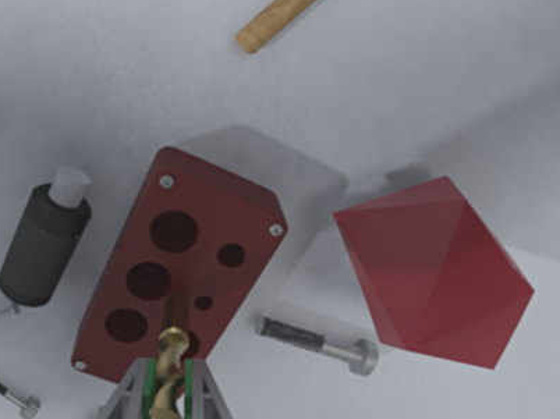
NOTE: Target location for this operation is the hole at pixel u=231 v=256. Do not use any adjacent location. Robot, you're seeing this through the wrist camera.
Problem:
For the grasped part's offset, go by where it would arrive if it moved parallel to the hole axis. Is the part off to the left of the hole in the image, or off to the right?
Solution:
It's off to the left.

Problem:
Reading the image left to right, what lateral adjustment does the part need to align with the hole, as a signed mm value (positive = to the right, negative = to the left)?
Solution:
+24 mm

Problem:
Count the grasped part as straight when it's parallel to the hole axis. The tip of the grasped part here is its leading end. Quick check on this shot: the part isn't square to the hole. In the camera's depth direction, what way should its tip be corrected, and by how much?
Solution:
Toward the camera, 16.1°

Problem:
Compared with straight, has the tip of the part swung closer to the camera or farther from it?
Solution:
farther

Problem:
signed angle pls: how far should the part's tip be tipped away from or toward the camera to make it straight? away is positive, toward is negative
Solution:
-16.1°

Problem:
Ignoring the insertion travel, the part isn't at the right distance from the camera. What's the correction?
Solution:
Bring it closer to the camera.

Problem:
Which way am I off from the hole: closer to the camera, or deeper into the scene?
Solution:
Deeper into the scene.
